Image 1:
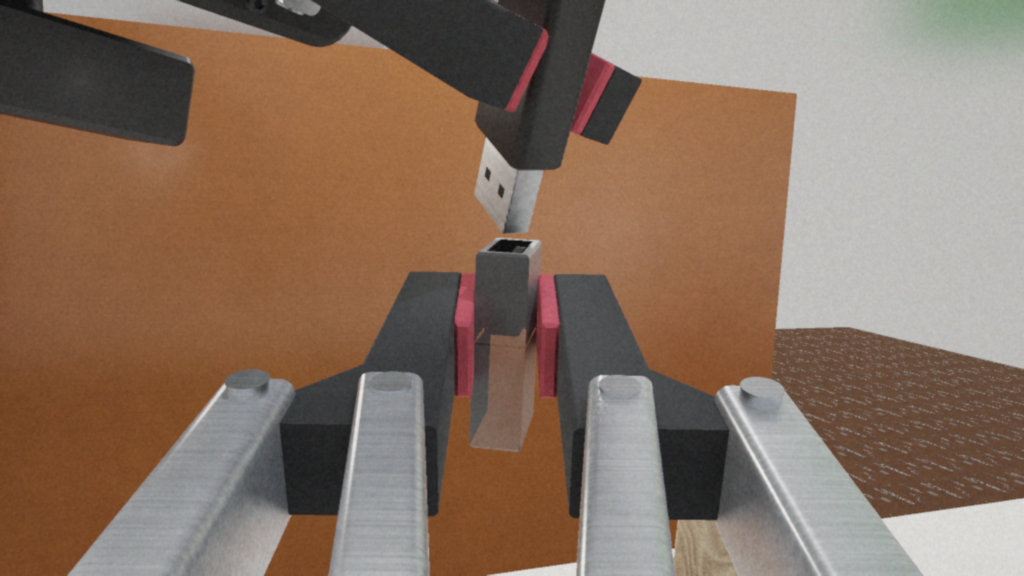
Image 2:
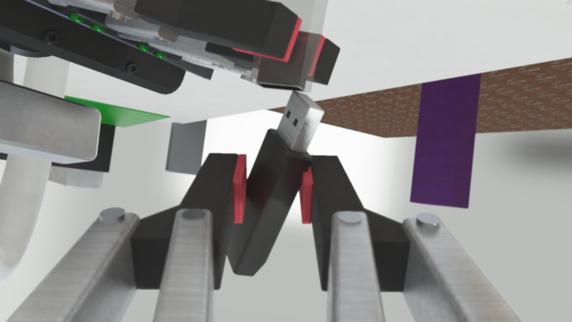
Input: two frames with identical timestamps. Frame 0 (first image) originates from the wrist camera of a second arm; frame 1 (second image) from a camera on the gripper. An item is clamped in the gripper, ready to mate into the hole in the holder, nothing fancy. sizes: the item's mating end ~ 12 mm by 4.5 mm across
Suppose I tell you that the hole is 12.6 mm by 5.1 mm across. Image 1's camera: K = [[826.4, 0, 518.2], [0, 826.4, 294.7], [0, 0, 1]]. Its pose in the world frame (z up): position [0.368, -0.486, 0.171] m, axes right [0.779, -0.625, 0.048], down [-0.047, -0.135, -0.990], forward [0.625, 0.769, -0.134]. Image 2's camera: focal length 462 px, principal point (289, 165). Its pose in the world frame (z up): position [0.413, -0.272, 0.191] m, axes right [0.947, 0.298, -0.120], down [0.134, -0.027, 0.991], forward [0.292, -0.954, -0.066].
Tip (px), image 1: (500, 213)
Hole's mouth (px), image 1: (510, 245)
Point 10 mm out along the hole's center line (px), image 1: (513, 177)
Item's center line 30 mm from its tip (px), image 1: (543, 28)
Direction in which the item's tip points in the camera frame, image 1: [-0.21, 0.80, 0.56]
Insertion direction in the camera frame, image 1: [-0.05, 0.98, 0.21]
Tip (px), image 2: (308, 100)
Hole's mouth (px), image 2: (280, 87)
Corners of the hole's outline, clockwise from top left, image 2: (255, 82), (296, 86), (304, 91), (264, 87)
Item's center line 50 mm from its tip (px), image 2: (239, 258)
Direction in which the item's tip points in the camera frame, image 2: [0.38, -0.86, -0.33]
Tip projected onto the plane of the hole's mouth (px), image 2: (310, 87)
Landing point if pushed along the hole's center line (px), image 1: (499, 234)

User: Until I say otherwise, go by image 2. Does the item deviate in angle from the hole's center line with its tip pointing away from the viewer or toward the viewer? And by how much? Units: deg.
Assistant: Toward, 22°

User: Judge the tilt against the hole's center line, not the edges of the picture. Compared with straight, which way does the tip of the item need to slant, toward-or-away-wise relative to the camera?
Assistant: Away from the camera

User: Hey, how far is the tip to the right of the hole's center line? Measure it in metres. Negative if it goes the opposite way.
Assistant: 0.008

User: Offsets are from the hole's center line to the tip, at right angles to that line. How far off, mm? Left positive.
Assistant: -8 mm

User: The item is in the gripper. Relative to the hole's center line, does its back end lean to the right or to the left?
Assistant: Left

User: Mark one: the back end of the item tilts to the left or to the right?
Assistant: left

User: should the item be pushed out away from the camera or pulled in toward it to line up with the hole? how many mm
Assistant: pushed out away from the camera, 8 mm

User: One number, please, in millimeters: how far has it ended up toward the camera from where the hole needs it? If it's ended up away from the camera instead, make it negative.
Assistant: +8 mm

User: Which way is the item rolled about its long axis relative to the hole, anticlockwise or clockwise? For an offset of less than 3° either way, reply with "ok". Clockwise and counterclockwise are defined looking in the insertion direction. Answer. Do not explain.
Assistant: Anticlockwise

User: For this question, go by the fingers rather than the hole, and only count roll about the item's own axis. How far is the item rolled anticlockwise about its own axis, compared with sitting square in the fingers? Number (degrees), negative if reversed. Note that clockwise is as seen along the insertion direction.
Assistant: -20
